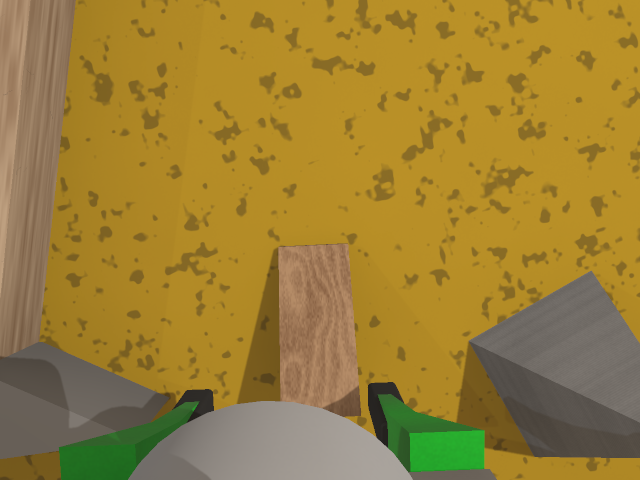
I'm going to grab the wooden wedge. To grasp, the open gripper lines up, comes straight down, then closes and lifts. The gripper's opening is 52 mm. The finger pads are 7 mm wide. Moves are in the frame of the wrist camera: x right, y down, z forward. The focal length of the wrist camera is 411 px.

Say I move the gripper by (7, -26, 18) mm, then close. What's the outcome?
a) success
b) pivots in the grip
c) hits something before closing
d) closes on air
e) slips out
a

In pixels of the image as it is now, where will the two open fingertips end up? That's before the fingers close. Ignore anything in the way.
(244, 315) and (380, 310)

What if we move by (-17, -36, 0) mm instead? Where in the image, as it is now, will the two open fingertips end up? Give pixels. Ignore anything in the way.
(164, 296) and (318, 291)

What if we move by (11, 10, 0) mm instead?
(246, 432) and (399, 426)

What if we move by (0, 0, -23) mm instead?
(192, 435) and (377, 428)

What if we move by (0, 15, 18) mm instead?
(226, 423) and (362, 418)

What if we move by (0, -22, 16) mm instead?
(224, 328) and (363, 323)

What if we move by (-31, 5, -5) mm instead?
(113, 424) and (274, 417)
